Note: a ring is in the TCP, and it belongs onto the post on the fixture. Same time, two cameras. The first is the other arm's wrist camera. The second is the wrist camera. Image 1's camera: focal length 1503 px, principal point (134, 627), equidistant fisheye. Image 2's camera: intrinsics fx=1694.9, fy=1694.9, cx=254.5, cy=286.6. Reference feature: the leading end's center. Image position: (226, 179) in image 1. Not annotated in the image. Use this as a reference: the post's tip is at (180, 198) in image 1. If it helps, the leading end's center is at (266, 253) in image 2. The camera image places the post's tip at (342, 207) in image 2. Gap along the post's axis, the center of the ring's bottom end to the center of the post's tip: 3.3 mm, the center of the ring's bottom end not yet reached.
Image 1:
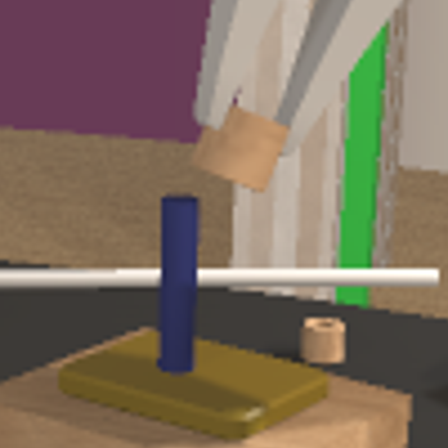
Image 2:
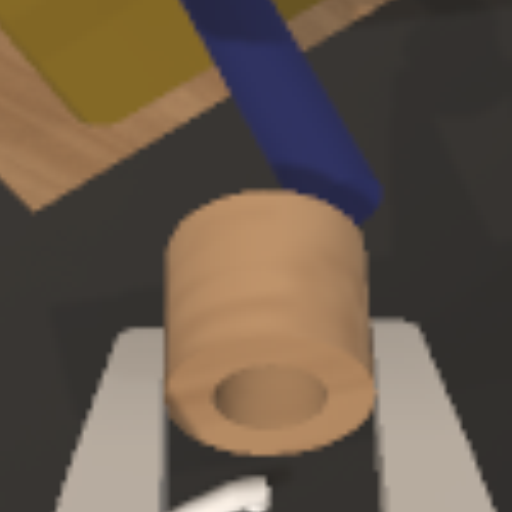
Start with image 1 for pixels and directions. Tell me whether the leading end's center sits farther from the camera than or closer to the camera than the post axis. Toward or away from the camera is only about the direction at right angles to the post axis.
farther

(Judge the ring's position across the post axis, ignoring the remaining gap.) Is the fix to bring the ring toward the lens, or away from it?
Toward the lens, 2.1 mm.

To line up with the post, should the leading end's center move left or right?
left

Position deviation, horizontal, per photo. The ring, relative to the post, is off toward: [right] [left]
Right

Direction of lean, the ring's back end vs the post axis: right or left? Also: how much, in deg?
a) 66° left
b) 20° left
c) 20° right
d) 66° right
c

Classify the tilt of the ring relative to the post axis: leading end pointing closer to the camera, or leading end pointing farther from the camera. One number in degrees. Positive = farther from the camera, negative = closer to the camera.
-10

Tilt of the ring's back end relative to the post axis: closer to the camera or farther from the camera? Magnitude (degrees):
farther, 10°

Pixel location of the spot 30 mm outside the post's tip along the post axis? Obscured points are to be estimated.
(186, 22)

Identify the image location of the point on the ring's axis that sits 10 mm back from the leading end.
(248, 124)

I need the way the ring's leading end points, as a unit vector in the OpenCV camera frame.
[-0.36, 0.88, 0.31]

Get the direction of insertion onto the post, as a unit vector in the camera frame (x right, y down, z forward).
[-0.02, 0.88, 0.48]

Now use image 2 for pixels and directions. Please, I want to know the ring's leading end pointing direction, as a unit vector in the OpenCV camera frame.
[-0.02, -0.79, 0.62]

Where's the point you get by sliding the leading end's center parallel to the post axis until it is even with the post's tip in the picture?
(247, 217)

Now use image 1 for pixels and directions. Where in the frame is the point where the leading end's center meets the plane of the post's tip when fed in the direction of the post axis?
(225, 198)

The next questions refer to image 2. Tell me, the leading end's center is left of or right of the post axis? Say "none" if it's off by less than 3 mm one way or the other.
left

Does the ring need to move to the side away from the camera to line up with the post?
Yes

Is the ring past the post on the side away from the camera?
No
